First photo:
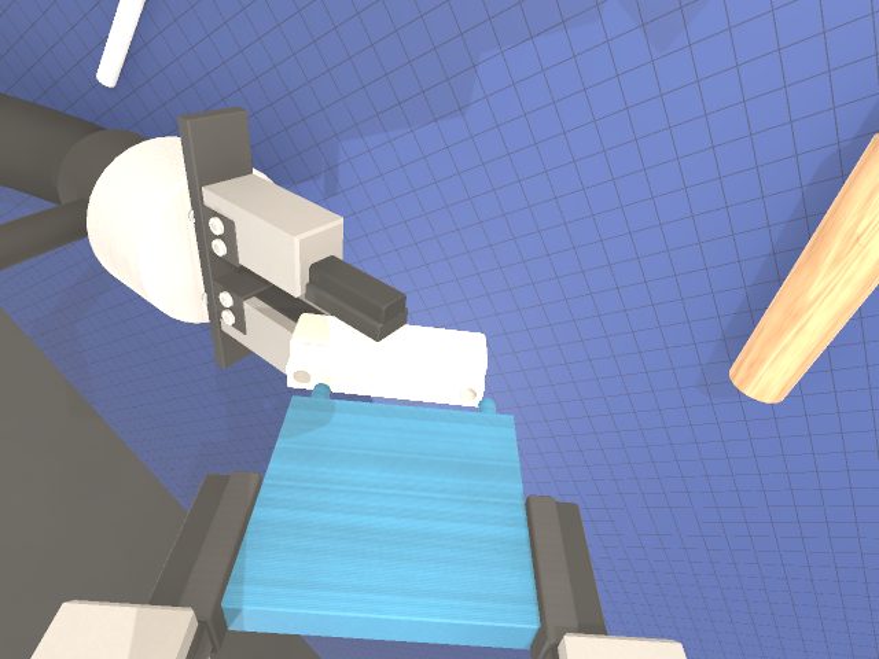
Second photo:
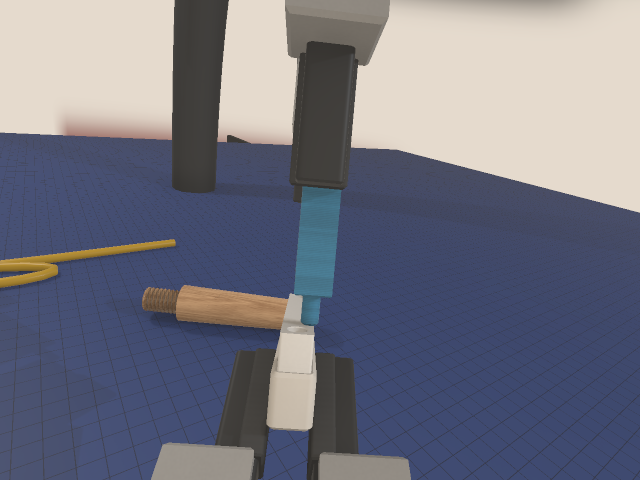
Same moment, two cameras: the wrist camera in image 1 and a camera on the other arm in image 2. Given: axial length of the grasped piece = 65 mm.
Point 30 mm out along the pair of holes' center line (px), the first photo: (373, 471)
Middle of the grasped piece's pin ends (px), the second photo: (307, 306)
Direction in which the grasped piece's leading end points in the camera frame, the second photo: [-0.09, 1.00, 0.02]
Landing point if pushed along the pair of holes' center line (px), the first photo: (405, 395)
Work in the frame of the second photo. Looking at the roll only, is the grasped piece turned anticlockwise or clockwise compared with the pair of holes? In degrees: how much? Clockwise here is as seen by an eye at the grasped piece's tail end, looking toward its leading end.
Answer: 1.2° anticlockwise
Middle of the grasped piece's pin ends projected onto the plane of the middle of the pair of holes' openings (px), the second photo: (307, 306)
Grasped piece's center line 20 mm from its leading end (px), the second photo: (312, 247)
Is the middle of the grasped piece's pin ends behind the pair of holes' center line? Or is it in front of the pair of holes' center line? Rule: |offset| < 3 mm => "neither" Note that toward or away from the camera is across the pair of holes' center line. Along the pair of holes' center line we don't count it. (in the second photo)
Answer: Behind
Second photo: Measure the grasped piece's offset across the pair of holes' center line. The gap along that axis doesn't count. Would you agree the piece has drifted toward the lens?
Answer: No
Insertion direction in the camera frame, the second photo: [-0.09, 1.00, 0.02]
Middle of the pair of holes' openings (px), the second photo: (299, 309)
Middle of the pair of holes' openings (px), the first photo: (385, 386)
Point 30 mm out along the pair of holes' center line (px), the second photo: (307, 216)
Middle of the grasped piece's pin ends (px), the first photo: (405, 395)
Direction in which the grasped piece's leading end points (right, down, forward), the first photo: [0.01, -0.59, 0.80]
